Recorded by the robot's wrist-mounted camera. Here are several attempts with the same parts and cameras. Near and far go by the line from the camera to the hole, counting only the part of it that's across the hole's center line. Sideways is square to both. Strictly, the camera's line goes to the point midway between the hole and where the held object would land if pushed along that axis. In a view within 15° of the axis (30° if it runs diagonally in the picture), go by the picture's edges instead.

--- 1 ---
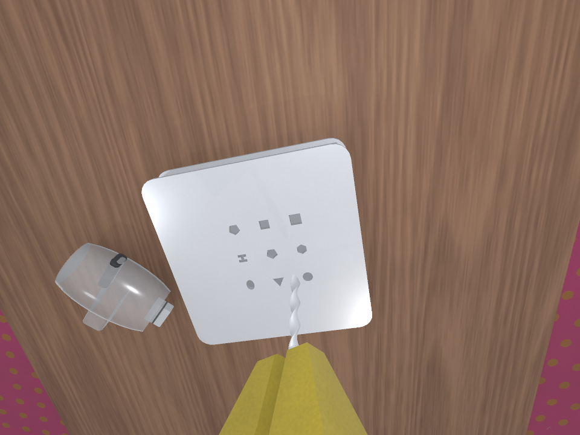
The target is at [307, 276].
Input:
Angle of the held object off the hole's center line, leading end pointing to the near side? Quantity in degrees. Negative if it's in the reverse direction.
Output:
10
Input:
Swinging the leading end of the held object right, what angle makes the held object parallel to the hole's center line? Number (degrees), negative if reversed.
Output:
2
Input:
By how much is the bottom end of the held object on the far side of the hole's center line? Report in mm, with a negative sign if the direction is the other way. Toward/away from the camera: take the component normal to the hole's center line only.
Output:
-7

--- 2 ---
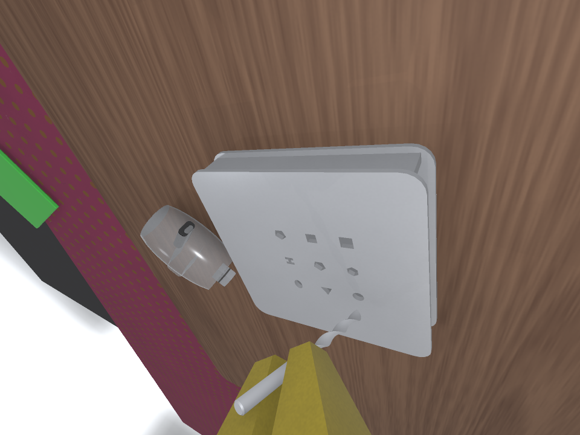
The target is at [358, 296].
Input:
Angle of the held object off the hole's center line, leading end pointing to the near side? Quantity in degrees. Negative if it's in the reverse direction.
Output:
-21
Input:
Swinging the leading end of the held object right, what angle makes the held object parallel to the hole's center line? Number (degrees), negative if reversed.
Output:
-19
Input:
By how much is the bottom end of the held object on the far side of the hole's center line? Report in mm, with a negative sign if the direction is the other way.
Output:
3

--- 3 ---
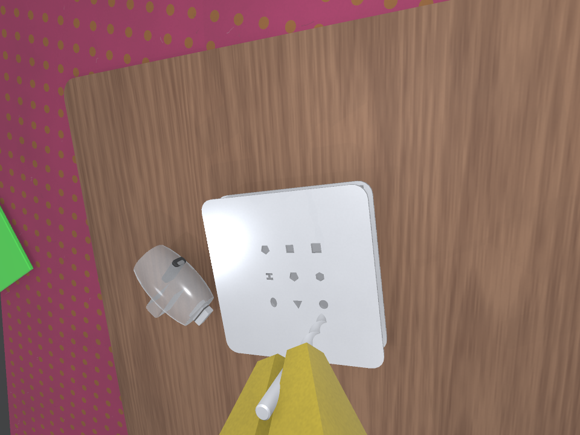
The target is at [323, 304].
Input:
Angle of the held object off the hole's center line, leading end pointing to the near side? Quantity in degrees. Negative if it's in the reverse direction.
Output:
-7
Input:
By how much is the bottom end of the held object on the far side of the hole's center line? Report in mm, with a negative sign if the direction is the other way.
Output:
-8
